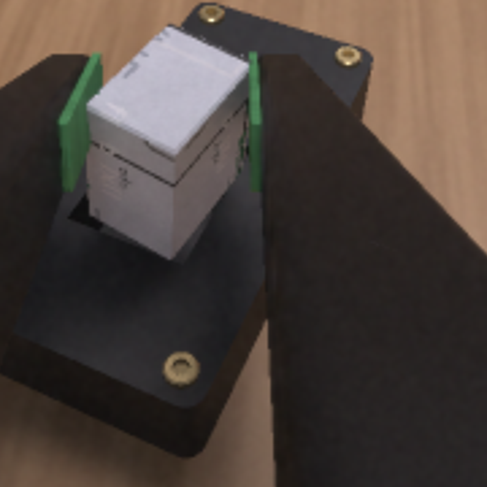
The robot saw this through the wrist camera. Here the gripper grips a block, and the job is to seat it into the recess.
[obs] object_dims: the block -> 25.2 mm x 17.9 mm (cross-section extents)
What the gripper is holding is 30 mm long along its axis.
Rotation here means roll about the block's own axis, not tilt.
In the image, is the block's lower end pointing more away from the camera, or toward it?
Away
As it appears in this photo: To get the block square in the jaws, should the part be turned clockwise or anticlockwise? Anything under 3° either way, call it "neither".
Anticlockwise
